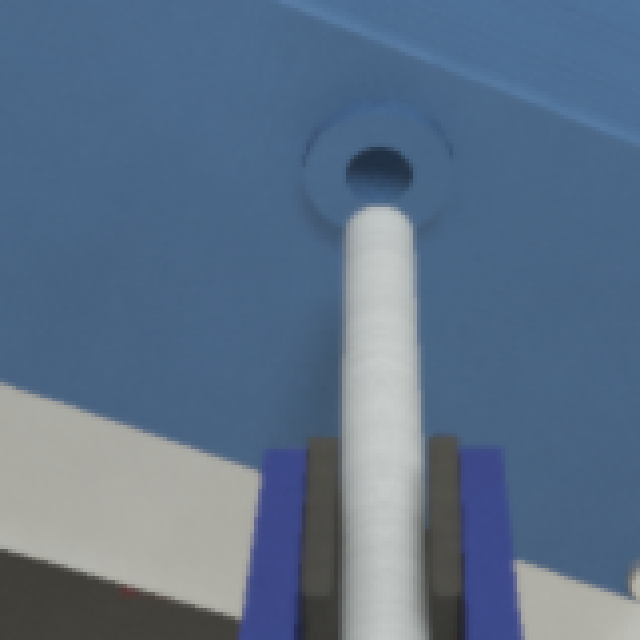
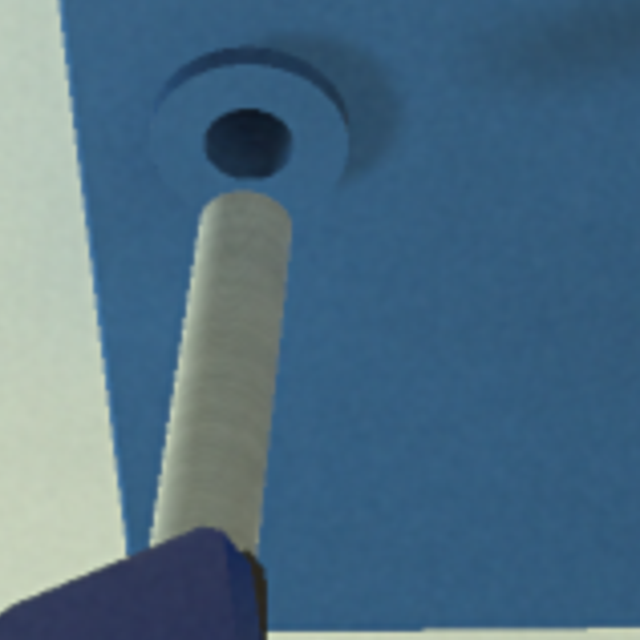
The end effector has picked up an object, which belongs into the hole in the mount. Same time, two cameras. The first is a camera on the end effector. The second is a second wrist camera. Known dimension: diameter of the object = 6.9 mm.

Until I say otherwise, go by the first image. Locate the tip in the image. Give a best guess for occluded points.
(379, 235)
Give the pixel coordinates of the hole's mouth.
(379, 175)
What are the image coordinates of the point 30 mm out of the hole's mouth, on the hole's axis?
(378, 375)
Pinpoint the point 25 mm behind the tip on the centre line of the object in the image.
(381, 400)
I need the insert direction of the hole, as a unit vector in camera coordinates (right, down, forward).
[0.00, -0.47, 0.88]
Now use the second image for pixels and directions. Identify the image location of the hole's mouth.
(248, 144)
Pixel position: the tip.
(246, 226)
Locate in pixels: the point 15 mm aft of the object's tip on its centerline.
(227, 369)
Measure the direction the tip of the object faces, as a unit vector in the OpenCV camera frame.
[0.11, -0.54, 0.83]
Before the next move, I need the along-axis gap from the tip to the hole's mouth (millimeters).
9.9
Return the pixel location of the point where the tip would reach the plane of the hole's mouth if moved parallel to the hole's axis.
(249, 144)
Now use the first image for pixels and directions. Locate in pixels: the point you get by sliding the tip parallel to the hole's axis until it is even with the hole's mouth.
(379, 175)
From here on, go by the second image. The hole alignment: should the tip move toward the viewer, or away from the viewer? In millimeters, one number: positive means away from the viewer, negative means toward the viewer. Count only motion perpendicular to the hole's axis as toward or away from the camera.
0.0
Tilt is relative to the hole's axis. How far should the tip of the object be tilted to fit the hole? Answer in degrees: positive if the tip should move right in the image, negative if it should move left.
-3°
